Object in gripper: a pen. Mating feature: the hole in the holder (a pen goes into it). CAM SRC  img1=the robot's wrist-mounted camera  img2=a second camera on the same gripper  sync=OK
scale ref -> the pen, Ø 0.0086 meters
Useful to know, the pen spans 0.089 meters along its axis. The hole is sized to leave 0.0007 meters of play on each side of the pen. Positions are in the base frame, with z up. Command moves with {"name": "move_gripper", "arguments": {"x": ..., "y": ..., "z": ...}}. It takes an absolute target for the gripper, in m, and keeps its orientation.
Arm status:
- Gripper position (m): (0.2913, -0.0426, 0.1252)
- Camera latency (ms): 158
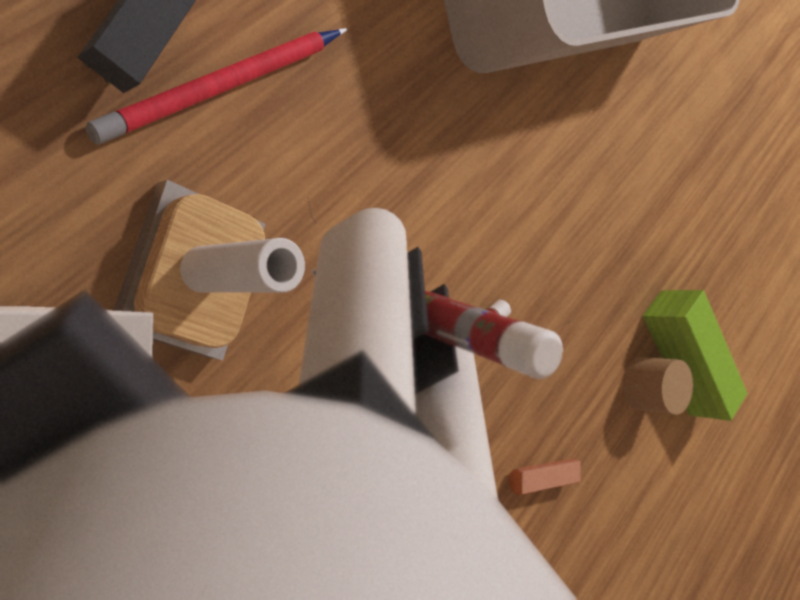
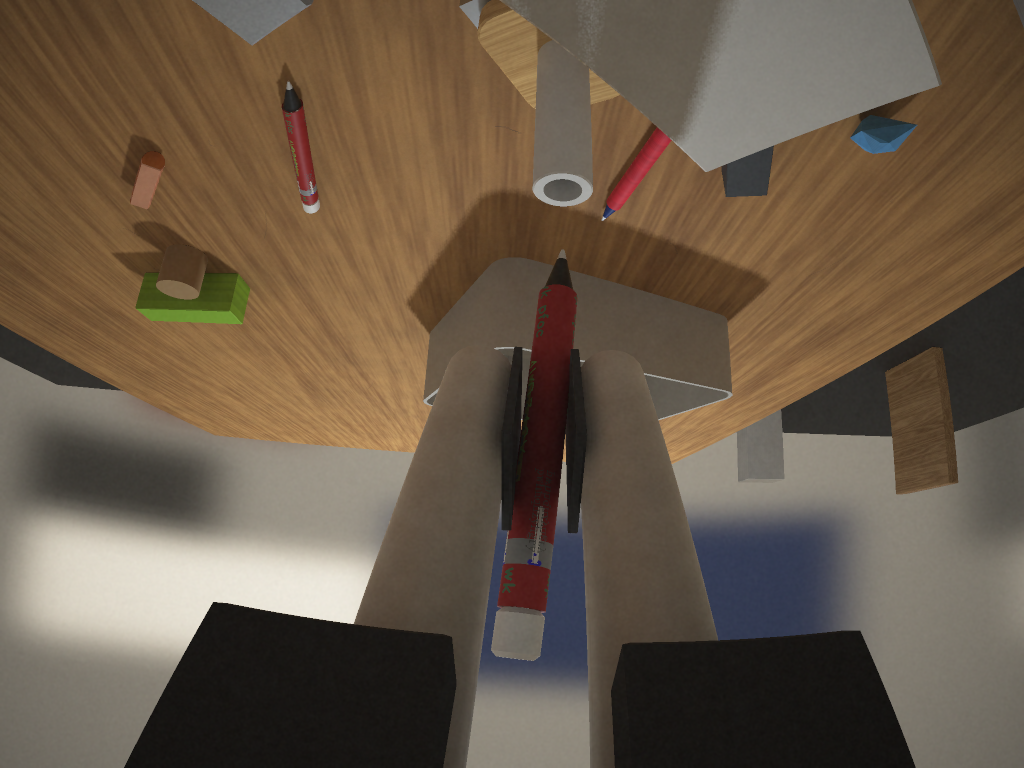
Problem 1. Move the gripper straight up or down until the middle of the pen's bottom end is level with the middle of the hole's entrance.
{"name": "move_gripper", "arguments": {"x": 0.2913, "y": -0.0426, "z": 0.1056}}
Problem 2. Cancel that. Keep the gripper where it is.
{"name": "move_gripper", "arguments": {"x": 0.2913, "y": -0.0426, "z": 0.1252}}
